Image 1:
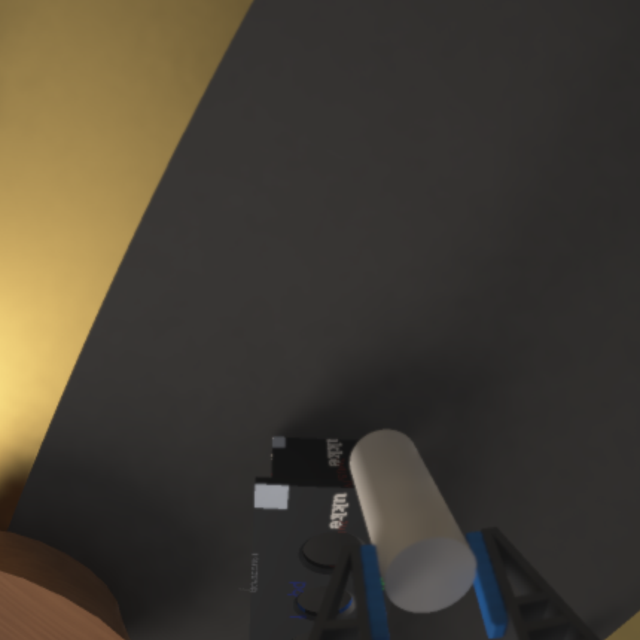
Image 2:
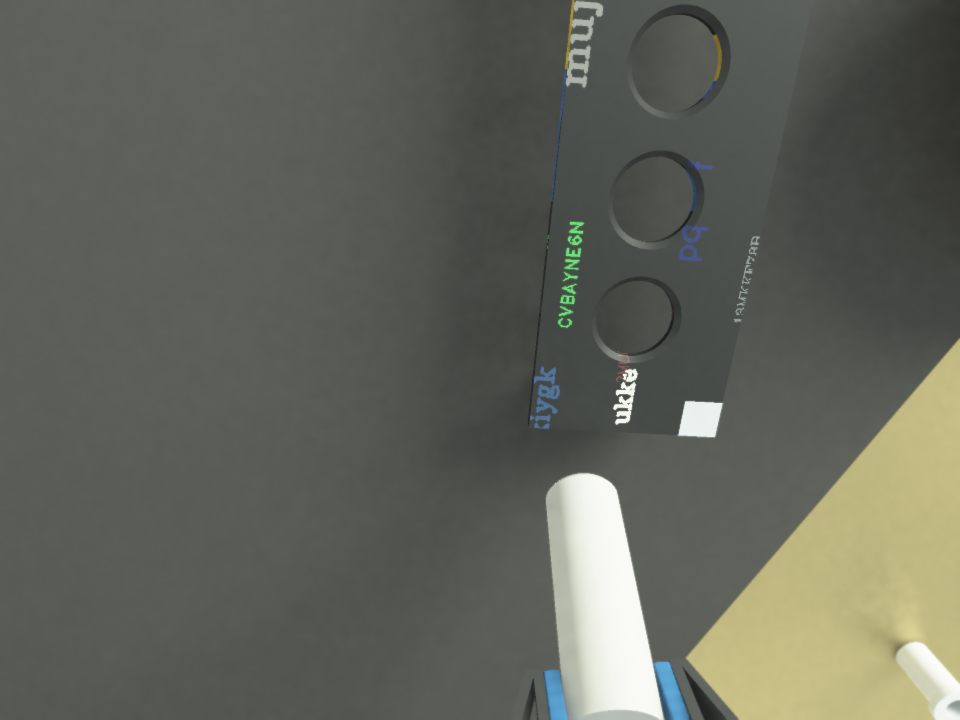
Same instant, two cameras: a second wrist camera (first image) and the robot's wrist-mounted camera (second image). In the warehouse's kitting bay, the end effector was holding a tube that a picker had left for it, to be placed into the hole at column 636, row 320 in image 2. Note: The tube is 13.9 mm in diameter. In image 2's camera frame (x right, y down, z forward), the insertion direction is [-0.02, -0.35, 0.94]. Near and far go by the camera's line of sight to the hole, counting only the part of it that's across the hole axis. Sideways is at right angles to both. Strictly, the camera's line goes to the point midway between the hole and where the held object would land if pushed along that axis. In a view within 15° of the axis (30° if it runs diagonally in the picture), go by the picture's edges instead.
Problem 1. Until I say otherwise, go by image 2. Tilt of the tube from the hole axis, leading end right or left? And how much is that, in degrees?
right, 10 degrees

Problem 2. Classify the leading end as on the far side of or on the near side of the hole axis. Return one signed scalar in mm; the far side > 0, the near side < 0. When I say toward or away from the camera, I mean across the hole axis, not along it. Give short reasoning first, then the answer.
Image 2: leading end at (580, 495), hole at (636, 320)
Image 1: leading end at (383, 458), hole at (333, 554)
Let g be the gap along the axis, d the offset away from image 2's camera, and s the offset to the right in image 2
s ≈ -24.0 mm
In image 2 it looks 19.1 mm out along the axis: 0.39 g + 0.89 d + 0.24 s = 19.1
In image 1 it looks -18.9 mm out along the axis: 0.76 g - 0.59 d + 0.26 s = -18.9
Solving: g = 3.8 mm, d = 26.3 mm
=> 26.3

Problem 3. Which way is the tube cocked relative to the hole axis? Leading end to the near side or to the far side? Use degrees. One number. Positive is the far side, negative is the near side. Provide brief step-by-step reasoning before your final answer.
Leading end at (580, 495)
30 mm back along its center line: (602, 643)
If it were straight, that would be at (615, 605)
The difference has a component of 36.0 px to the far side
At about 5.14 px/mm, that's 36.0 / 5.14 = 7.0 mm
Its tail end leans asin(7.0 / 30) = 13° that way, so its leading end points to the near side
=> -13
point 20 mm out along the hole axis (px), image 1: (337, 620)
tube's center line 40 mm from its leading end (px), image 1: (426, 565)
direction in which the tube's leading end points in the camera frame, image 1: [-0.05, -0.10, 0.99]
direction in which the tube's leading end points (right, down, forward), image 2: [0.02, -0.60, 0.80]
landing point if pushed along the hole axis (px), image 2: (577, 484)
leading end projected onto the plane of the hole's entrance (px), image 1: (380, 446)
